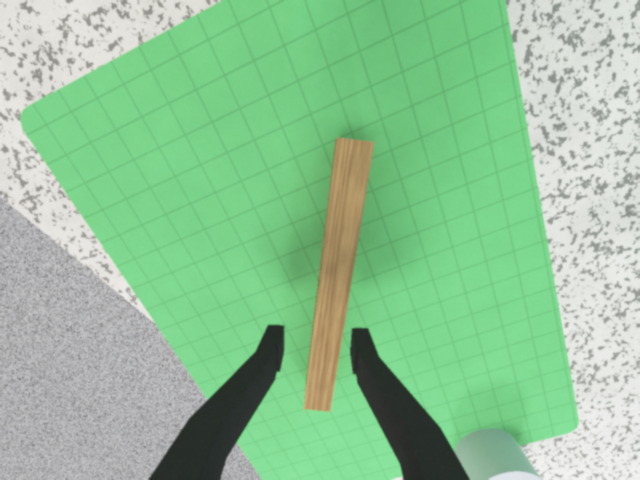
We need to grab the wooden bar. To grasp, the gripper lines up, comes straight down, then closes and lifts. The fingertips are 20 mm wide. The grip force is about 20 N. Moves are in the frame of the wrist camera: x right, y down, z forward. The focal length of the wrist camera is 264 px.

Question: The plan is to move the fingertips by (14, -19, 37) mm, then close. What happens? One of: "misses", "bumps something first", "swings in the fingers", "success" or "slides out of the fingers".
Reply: success
